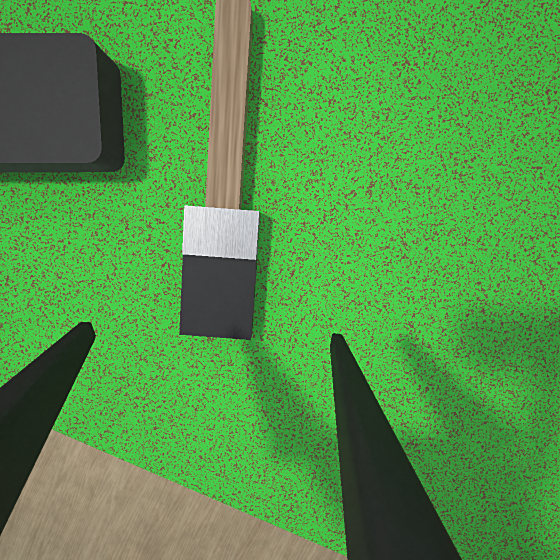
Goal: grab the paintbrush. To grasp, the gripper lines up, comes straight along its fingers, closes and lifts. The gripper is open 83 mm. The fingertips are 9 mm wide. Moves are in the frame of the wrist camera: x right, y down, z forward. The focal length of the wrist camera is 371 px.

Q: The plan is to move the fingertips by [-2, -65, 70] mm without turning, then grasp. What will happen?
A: It's held firmly, and lifts cleanly.
